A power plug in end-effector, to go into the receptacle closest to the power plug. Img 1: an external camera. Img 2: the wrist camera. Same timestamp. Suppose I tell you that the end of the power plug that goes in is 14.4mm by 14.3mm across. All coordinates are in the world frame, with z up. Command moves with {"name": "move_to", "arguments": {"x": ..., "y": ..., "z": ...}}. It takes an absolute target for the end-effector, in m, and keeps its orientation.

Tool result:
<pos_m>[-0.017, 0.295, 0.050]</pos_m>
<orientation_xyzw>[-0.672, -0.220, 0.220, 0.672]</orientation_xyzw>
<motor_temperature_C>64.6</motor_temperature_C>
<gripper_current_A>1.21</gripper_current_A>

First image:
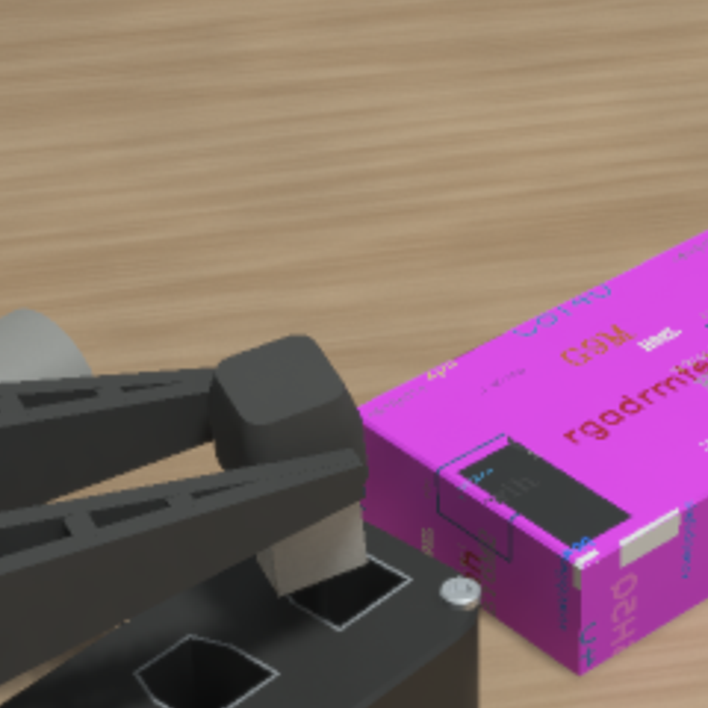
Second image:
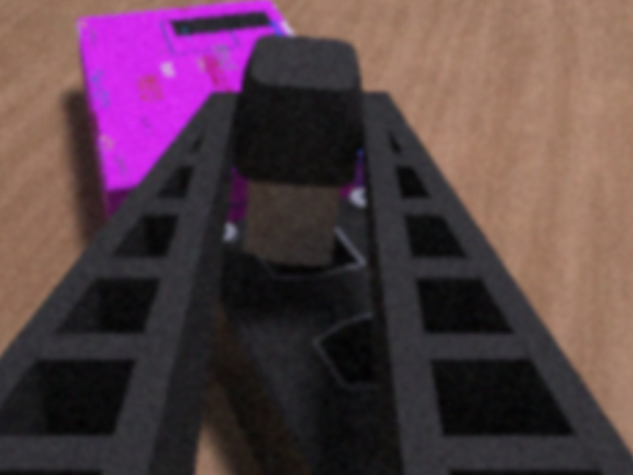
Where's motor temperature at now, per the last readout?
64.6 C
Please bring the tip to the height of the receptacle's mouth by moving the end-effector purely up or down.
{"name": "move_to", "arguments": {"x": -0.017, "y": 0.295, "z": 0.044}}
